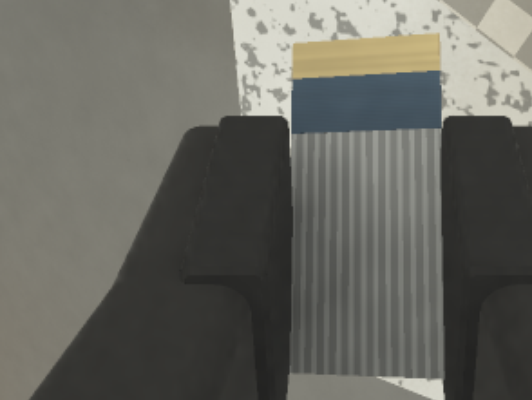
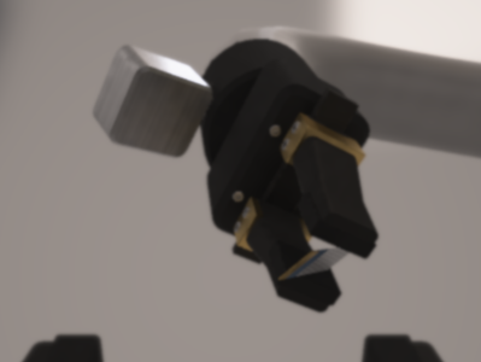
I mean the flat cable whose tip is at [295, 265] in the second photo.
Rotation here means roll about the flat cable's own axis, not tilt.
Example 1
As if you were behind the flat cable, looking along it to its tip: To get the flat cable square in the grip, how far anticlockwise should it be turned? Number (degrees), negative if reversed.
-17
